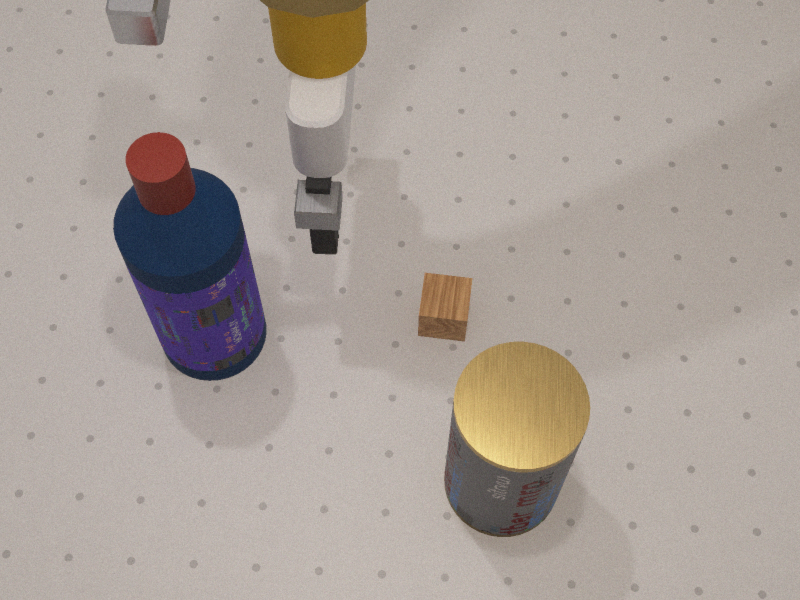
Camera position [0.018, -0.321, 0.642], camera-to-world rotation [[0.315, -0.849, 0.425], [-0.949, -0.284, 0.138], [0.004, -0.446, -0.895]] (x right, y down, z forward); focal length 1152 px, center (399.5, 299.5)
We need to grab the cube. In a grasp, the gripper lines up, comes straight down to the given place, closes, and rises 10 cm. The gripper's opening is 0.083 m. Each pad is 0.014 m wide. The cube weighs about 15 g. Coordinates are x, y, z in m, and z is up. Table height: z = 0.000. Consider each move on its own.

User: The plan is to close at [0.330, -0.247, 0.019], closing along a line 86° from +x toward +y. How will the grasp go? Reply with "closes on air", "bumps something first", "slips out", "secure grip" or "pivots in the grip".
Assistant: secure grip

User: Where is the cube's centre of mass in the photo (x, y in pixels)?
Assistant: [444, 307]

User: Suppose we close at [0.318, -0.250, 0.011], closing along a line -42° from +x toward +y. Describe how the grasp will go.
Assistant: It's held firmly, and lifts cleanly.

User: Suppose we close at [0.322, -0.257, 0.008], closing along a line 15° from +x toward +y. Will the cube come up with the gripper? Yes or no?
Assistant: Yes

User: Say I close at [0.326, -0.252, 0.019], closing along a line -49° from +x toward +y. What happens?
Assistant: It's held firmly, and lifts cleanly.

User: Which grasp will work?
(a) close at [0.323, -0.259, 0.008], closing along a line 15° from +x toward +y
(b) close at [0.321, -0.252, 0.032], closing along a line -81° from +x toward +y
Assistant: (a)

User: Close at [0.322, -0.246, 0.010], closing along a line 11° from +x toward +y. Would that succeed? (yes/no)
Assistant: yes
